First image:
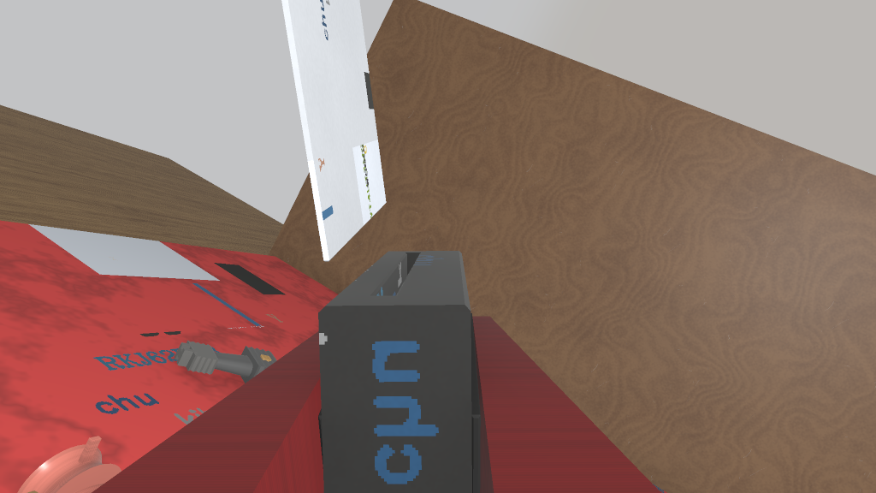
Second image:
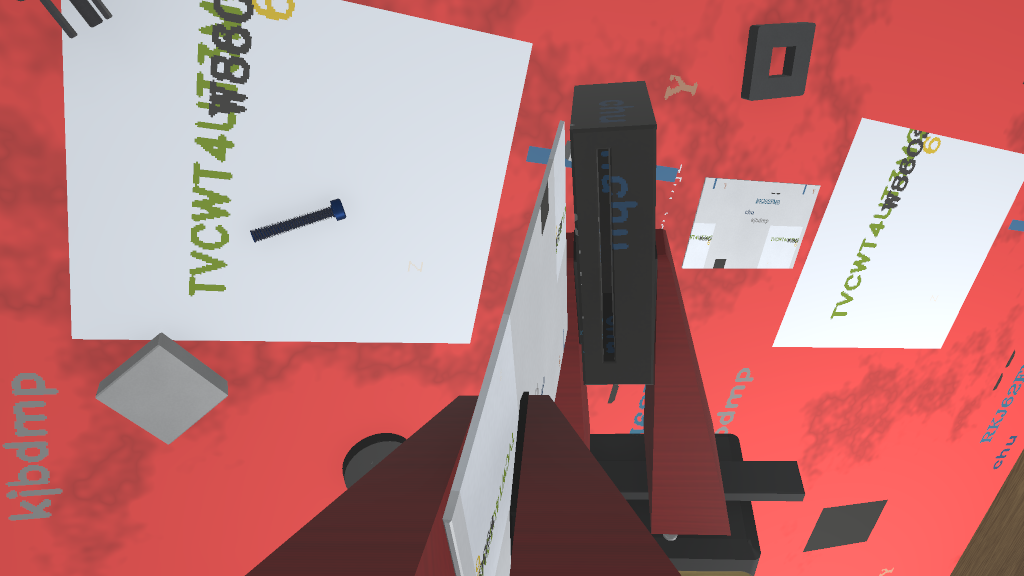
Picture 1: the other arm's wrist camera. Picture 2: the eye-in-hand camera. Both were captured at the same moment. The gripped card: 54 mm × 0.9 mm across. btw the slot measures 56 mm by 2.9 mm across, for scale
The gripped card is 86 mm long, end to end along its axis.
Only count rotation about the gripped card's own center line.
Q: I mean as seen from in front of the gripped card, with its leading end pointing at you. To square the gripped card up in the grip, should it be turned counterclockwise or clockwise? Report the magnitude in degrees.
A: 1° counterclockwise
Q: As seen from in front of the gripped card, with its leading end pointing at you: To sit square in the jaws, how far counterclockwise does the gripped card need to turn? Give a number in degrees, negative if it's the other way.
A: 1
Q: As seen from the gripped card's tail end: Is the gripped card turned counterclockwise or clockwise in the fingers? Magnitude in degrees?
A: 1° counterclockwise
